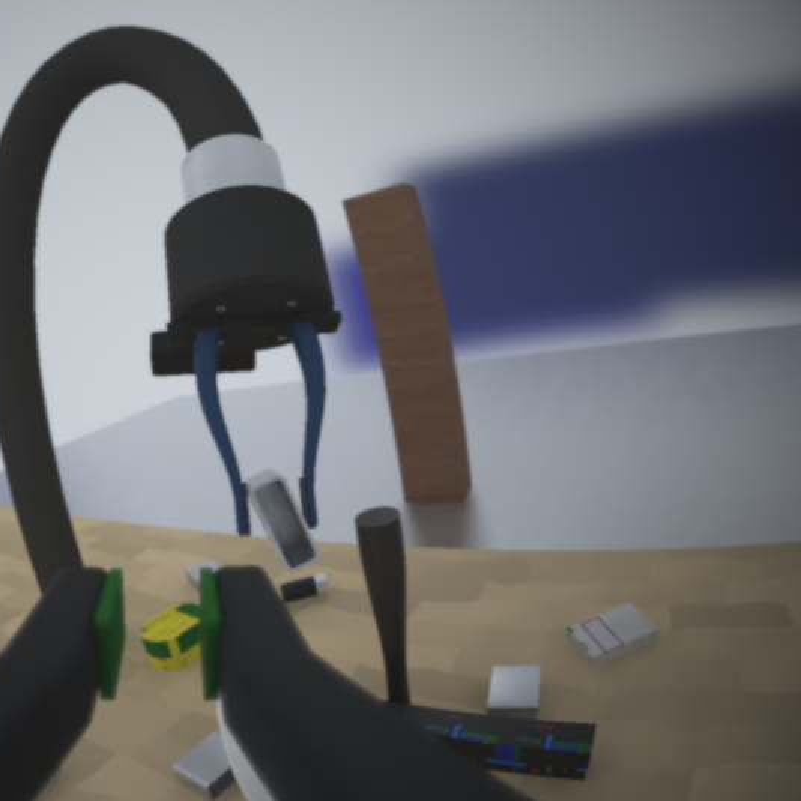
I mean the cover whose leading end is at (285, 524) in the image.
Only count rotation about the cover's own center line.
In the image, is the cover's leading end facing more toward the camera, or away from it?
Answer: Toward
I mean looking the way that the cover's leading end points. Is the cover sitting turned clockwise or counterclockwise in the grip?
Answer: Clockwise
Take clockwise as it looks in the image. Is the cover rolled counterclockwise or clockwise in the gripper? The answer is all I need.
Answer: Counterclockwise
